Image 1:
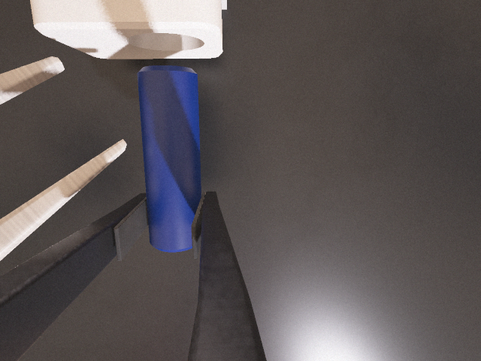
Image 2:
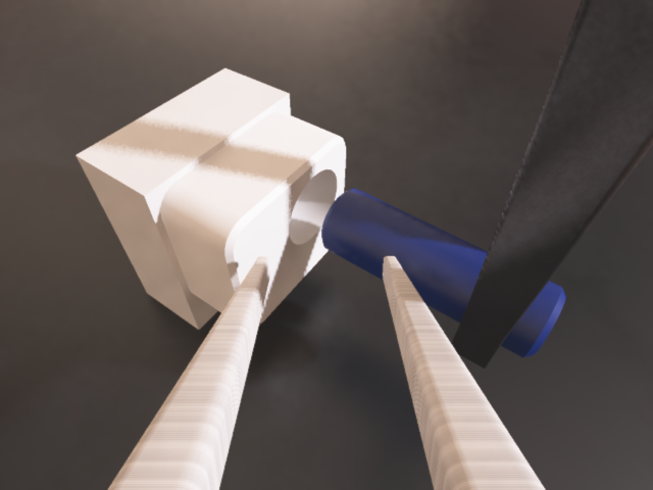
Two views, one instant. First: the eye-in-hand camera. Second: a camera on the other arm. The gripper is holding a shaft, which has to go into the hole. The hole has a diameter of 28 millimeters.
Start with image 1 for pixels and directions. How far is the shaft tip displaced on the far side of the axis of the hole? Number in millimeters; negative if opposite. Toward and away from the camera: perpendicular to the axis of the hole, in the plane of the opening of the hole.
-1
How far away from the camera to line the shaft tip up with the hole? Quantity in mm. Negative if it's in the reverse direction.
1
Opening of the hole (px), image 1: (166, 43)
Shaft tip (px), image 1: (167, 69)
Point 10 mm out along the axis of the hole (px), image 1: (168, 71)
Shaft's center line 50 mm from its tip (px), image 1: (174, 197)
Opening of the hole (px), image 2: (314, 207)
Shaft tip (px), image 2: (337, 217)
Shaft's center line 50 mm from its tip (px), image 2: (479, 290)
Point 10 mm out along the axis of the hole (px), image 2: (338, 219)
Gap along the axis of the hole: 9 mm
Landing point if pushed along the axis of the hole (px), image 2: (314, 205)
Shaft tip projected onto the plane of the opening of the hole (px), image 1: (166, 42)
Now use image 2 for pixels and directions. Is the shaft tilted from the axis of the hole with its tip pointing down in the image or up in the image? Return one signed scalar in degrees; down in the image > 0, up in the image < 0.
-1
